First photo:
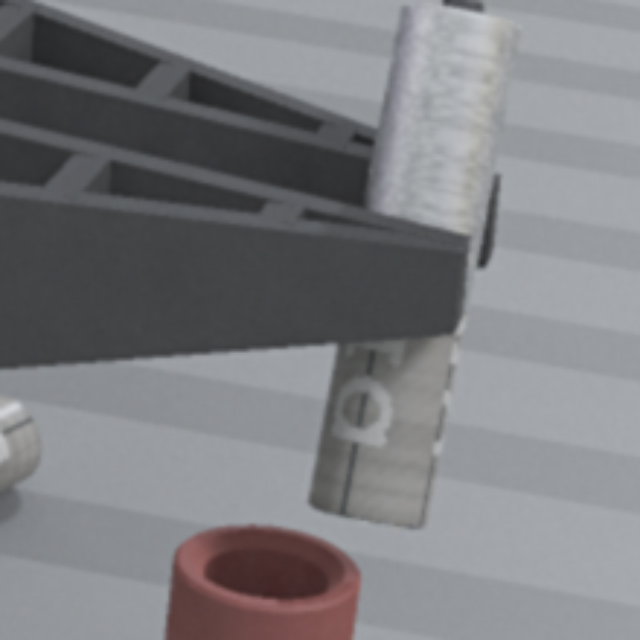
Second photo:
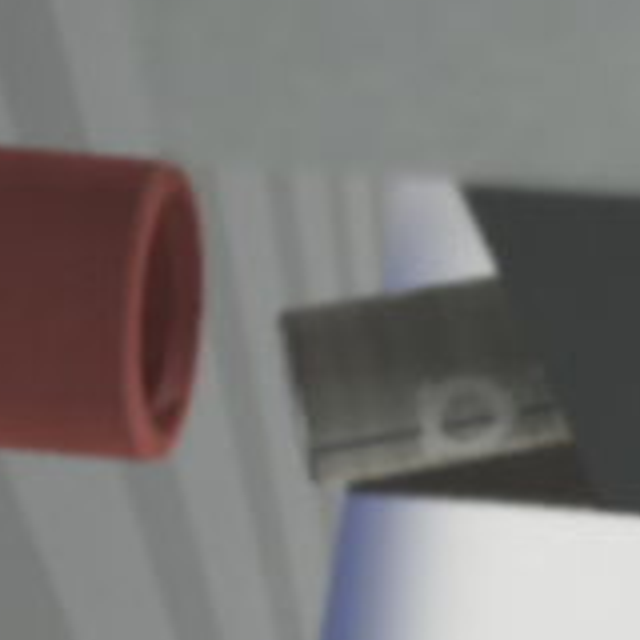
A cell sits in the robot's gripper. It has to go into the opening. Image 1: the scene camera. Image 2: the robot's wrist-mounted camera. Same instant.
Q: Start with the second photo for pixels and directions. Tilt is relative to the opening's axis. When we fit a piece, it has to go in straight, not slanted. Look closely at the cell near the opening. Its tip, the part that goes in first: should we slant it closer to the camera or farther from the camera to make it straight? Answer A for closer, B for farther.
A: B
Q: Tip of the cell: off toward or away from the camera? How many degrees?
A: Toward, 12.8°
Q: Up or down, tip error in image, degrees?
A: Down 15.3°
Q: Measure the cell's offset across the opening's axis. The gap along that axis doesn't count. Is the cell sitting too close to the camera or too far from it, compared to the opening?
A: Too far
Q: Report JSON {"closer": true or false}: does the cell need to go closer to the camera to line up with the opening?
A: {"closer": true}
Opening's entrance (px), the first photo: (267,564)
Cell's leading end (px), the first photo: (366,517)
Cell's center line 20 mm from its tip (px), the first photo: (409,288)
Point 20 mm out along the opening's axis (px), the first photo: (294,351)
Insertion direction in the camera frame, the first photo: [-0.12, 0.93, 0.34]
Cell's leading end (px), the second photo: (292,399)
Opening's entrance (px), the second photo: (170,313)
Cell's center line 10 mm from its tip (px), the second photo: (459,369)
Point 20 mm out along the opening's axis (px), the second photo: (536,345)
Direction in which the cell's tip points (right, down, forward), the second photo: [-0.96, 0.20, -0.21]
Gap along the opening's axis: 6 mm
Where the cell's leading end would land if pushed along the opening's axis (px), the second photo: (193,391)
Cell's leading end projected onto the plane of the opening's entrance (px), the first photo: (358,578)
